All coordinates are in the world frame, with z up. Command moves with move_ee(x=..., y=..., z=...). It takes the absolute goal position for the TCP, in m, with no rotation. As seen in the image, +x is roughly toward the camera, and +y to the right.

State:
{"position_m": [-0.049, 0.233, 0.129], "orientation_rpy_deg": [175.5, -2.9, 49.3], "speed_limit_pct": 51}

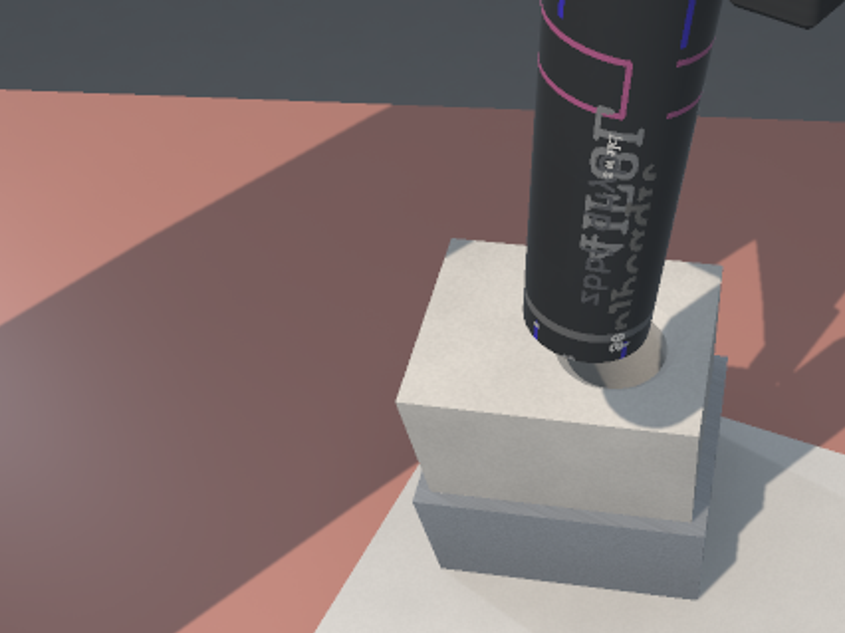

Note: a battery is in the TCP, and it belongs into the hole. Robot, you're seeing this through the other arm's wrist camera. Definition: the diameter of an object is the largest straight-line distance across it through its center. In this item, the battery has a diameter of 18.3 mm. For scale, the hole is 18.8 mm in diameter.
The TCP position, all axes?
[-0.049, 0.233, 0.129]
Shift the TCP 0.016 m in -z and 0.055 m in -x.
move_ee(x=-0.104, y=0.233, z=0.113)
